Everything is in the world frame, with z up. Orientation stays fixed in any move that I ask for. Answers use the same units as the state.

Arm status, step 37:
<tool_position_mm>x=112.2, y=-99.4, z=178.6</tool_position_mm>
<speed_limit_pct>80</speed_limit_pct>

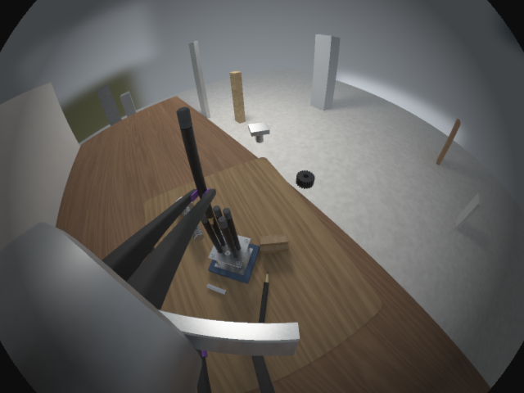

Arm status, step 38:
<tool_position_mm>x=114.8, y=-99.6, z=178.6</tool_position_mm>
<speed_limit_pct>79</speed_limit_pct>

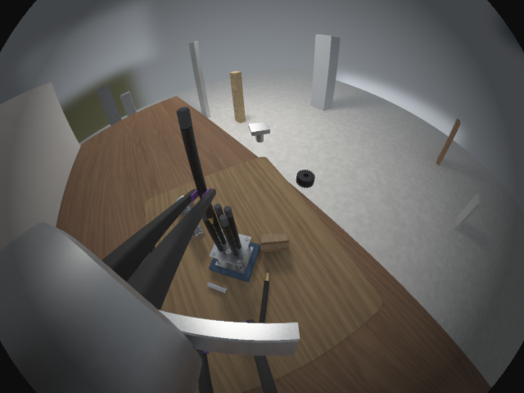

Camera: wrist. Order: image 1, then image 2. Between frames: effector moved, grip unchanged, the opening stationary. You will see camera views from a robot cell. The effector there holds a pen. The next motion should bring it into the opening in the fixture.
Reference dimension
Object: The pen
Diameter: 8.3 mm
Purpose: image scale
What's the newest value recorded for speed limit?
79%
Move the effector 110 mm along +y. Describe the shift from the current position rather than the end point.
x=0.0, y=110.0, z=0.0
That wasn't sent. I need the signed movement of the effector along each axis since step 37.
x=2.6, y=-0.2, z=0.0
